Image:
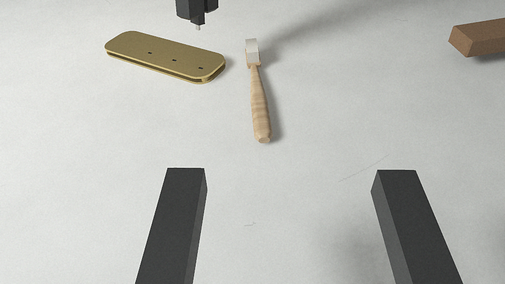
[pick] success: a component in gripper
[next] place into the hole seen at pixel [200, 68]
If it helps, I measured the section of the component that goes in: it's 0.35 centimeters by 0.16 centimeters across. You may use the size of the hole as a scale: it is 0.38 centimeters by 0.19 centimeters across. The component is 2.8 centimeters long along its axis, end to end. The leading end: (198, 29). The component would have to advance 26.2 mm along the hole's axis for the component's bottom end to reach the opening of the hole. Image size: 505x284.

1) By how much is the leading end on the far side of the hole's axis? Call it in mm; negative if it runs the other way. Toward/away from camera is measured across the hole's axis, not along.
+10.3
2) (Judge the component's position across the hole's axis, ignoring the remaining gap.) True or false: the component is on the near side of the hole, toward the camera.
False
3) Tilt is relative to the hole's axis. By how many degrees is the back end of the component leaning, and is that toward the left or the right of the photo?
8.2°, toward the right.
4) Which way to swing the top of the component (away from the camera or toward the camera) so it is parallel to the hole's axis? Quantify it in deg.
Unclear from this view: somewhere between 20.0° toward and 16.0° away. A closer look or another angle would help.
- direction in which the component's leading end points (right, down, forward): [-0.03, 0.81, 0.59]
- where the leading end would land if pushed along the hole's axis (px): (204, 60)
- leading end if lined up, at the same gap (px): (194, 37)
